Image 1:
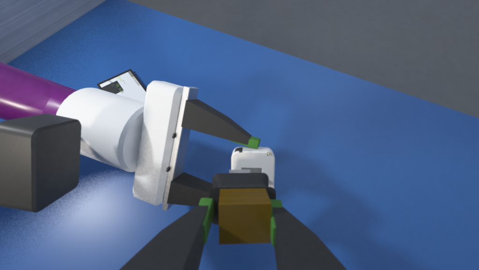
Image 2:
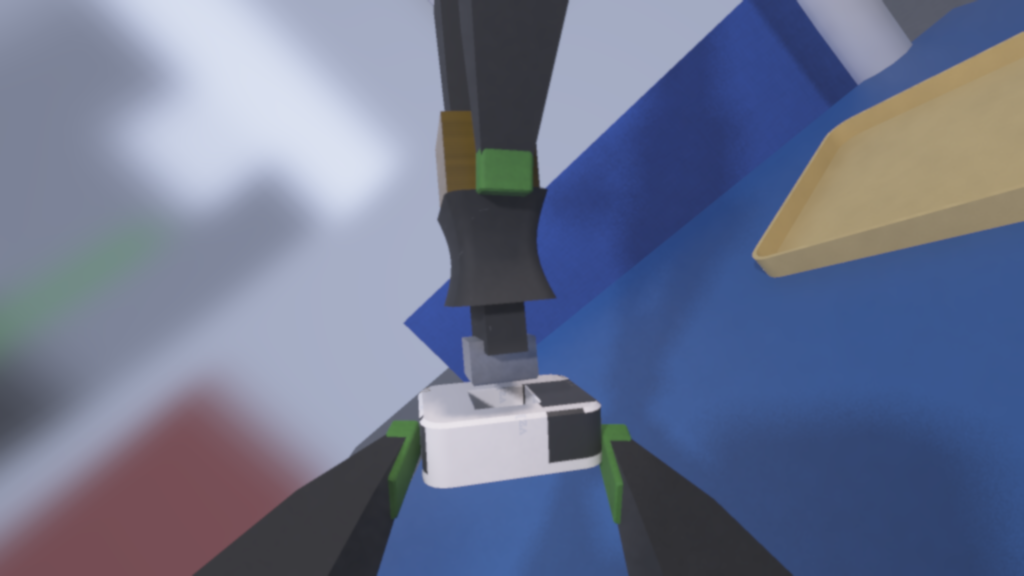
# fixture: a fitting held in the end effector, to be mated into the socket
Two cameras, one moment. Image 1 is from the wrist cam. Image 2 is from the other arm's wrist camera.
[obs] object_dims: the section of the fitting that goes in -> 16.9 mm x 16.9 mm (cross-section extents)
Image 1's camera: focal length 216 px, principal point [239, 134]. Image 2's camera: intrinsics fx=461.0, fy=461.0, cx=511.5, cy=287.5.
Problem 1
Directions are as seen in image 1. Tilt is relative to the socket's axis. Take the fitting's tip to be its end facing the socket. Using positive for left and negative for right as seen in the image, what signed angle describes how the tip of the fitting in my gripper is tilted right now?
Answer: 5°
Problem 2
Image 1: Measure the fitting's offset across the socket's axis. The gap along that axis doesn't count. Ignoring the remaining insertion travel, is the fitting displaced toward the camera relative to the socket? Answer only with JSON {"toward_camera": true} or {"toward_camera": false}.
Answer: {"toward_camera": true}
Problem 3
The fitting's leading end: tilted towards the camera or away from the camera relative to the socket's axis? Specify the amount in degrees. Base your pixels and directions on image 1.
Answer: 2 degrees away
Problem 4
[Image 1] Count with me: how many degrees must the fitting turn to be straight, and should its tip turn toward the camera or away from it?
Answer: 2 degrees, toward the camera.
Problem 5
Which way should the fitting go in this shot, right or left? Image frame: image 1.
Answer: It should go right.
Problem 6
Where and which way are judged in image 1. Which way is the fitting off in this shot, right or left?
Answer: It's off to the left.
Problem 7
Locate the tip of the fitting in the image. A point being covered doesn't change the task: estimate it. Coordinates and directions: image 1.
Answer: [239, 179]
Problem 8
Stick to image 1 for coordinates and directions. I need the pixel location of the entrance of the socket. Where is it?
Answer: [251, 177]
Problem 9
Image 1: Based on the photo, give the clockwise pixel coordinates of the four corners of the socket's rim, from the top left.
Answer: [241, 167], [262, 168], [261, 187], [241, 187]
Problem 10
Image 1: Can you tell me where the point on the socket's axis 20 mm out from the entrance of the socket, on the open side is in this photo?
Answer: [251, 187]
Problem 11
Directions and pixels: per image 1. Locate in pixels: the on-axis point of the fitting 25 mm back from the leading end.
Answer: [241, 191]
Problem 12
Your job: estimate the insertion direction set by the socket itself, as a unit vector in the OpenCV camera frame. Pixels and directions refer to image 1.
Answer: [0.04, -0.19, 0.98]
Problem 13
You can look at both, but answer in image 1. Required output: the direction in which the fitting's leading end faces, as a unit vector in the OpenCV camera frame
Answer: [-0.05, -0.16, 0.99]
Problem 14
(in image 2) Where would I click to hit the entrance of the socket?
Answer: [502, 396]
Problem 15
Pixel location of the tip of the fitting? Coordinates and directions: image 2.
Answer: [500, 377]
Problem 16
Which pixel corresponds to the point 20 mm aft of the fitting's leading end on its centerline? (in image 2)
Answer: [494, 302]
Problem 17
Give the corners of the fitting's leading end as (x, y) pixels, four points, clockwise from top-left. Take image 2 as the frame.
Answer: [466, 376], [522, 369], [537, 378], [473, 386]
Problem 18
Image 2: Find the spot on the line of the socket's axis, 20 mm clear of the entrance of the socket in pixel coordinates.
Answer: [499, 328]
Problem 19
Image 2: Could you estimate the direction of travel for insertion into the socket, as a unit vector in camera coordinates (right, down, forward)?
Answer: [0.04, 1.00, 0.07]
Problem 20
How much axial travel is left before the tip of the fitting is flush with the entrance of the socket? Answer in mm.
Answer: 8.4 mm
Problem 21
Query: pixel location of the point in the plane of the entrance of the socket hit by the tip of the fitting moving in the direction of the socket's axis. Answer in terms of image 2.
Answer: [501, 408]
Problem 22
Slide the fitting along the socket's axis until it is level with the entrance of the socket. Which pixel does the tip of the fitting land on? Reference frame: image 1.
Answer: [239, 175]
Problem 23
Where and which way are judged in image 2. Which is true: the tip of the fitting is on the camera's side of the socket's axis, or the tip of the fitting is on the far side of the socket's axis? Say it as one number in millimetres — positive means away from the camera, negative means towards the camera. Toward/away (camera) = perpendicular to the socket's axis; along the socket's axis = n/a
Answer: -10.5
